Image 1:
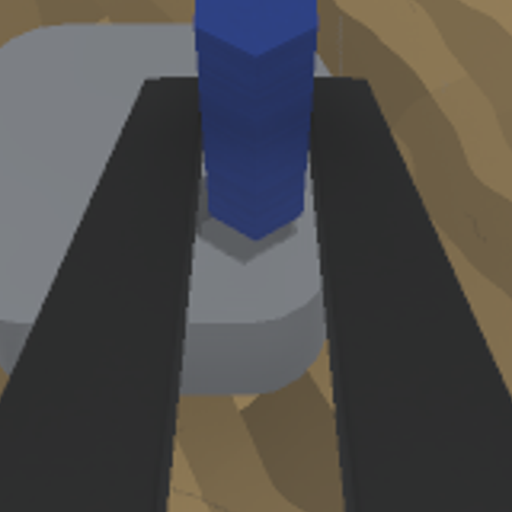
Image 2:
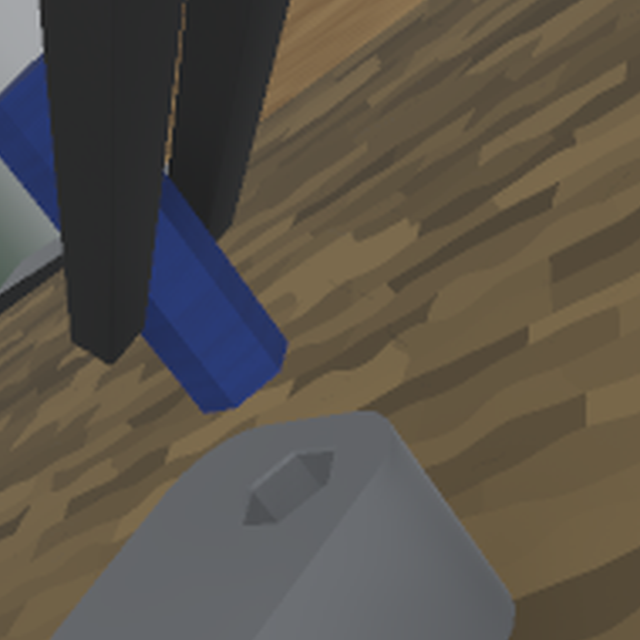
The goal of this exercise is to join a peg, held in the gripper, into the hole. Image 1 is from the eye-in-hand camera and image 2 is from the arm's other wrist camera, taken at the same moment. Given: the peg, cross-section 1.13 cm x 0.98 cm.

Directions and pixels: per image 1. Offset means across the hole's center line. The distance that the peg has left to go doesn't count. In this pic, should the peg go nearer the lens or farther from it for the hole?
Farther
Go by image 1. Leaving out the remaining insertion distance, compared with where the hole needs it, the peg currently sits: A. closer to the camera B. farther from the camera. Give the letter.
A
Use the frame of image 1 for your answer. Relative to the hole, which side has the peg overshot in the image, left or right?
Right
